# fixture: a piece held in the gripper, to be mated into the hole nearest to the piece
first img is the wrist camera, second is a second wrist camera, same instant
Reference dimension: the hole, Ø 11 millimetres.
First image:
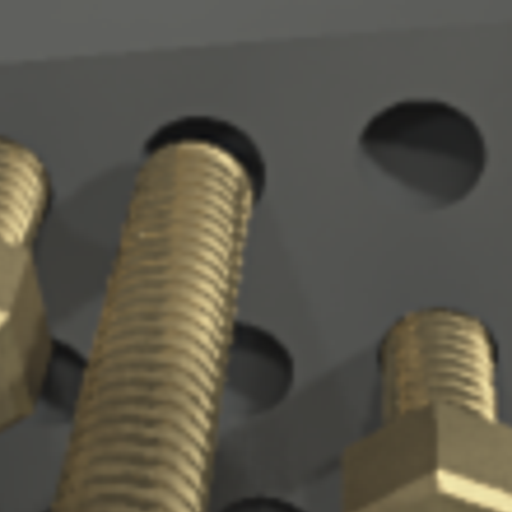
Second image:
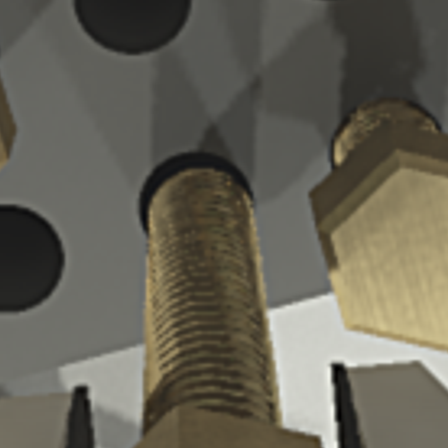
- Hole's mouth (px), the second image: [196, 206]
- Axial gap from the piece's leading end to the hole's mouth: 2.9 mm
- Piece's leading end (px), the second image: [200, 216]
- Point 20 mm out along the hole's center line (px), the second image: [198, 286]
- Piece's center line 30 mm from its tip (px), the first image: [147, 415]
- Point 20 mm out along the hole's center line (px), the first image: [176, 308]
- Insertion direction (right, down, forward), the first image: [0.02, -0.51, 0.86]
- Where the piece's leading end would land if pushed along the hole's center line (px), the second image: [200, 206]
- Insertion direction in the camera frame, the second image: [0.00, -0.23, 0.97]
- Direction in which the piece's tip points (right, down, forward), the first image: [0.03, -0.51, 0.86]
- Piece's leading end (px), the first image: [193, 190]
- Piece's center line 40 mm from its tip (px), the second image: [211, 403]
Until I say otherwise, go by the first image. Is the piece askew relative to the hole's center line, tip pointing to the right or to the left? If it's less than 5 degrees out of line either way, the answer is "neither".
neither
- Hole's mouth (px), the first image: [201, 172]
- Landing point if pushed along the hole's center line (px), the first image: [196, 172]
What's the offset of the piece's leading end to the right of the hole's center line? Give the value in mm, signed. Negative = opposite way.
-0.4
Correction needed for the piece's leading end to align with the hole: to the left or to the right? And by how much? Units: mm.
Right, 0.4 mm
